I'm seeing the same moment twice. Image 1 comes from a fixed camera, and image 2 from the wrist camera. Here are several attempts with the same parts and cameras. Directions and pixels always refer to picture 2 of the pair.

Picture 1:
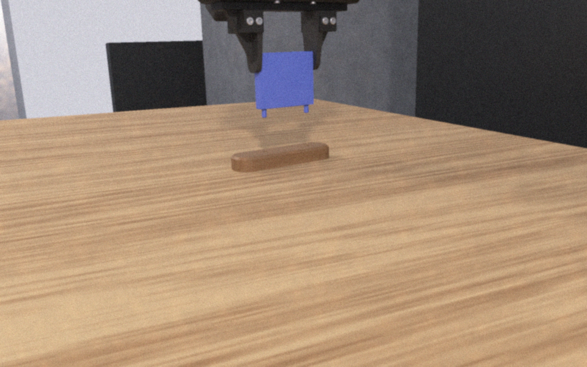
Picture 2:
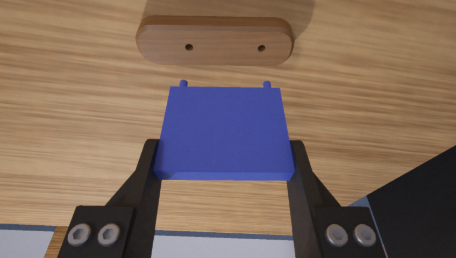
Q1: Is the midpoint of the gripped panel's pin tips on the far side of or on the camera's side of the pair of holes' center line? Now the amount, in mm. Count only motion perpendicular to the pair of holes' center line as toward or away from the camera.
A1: 0.0 mm

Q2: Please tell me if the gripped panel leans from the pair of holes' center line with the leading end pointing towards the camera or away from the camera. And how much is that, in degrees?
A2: 0°

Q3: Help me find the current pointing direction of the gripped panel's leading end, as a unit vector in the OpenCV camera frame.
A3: [0.00, -0.80, 0.60]

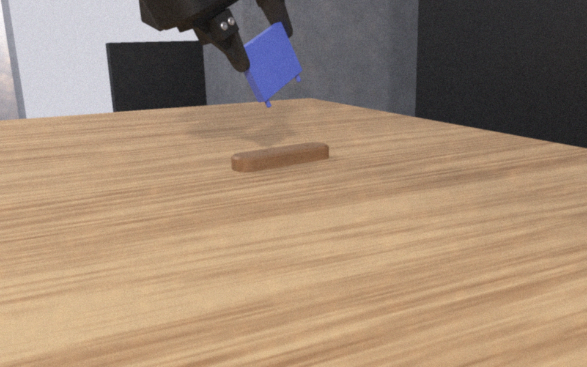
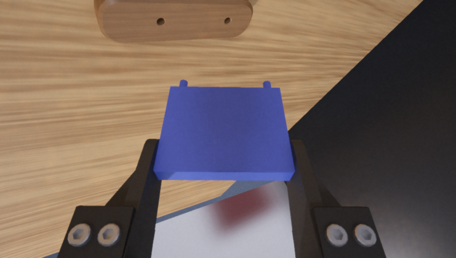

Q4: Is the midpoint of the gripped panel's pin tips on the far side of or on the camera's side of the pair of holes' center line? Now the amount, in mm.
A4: Far side, 0.7 mm

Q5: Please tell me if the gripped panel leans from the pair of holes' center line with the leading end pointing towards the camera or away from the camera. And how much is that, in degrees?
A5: Away, 17°

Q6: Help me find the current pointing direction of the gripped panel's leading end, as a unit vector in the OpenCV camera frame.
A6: [0.00, -0.80, 0.60]

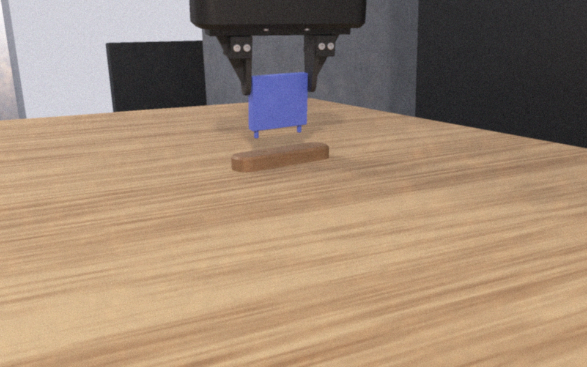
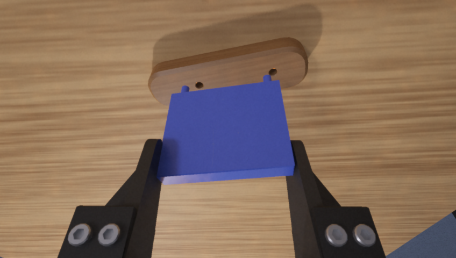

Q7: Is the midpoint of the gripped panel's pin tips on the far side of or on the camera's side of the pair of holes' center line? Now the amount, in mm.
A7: Camera's side, 6.2 mm

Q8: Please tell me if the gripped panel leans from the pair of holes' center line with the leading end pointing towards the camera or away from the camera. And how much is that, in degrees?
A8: Towards, 6°

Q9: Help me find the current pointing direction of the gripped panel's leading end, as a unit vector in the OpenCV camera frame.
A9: [0.00, -0.80, 0.60]

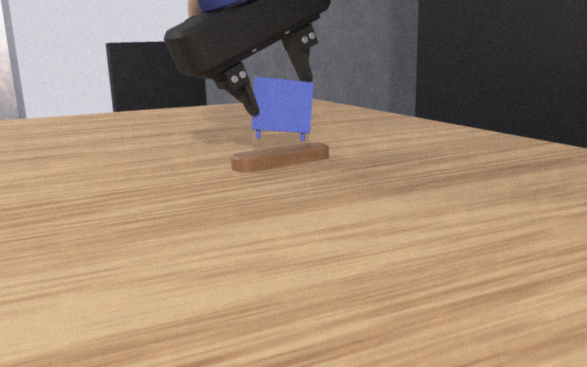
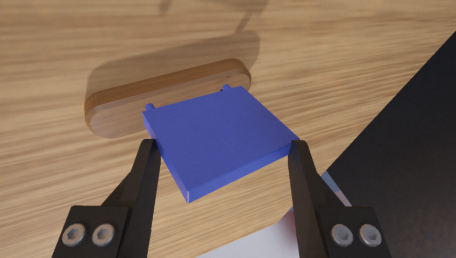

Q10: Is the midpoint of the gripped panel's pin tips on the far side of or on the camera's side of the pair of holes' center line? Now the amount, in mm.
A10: Camera's side, 10.5 mm

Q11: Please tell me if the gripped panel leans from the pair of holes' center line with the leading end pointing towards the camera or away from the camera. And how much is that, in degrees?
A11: Away, 4°

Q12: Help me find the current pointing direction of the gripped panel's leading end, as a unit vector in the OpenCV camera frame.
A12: [-0.54, -0.61, 0.57]

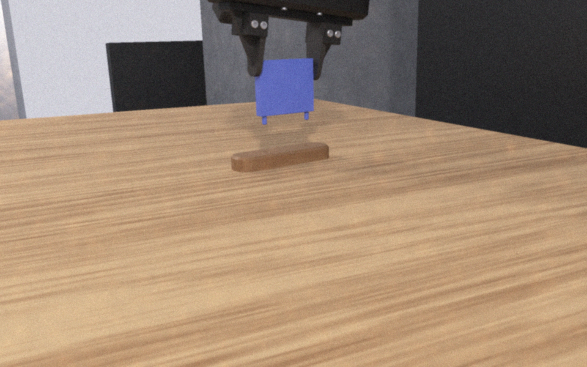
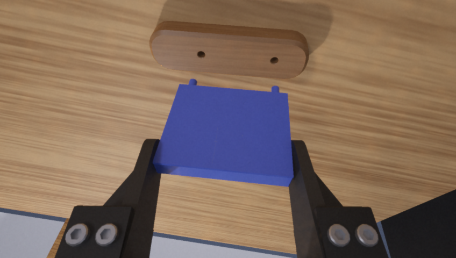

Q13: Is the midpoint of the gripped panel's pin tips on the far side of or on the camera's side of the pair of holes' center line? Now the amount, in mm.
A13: 0.0 mm

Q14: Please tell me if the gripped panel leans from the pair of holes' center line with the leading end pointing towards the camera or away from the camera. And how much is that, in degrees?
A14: 0°

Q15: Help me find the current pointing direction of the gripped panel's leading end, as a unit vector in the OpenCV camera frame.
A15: [0.10, -0.78, 0.62]

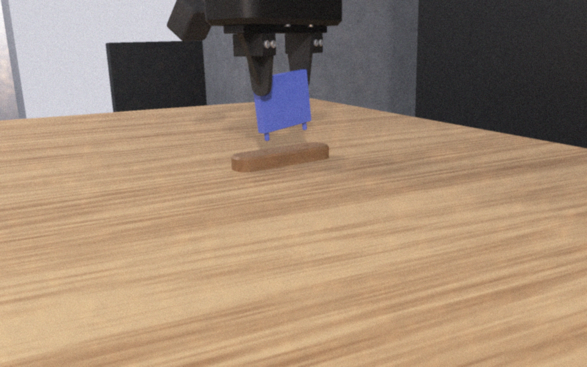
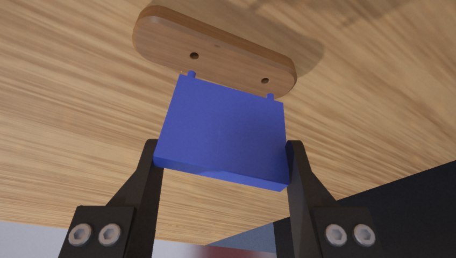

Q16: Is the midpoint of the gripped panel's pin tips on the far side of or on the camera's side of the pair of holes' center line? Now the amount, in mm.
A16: 0.0 mm

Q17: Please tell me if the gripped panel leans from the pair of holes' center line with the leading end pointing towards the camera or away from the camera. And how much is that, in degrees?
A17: Away, 2°

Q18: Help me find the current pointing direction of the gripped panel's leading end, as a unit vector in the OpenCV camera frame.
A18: [0.08, -0.78, 0.62]
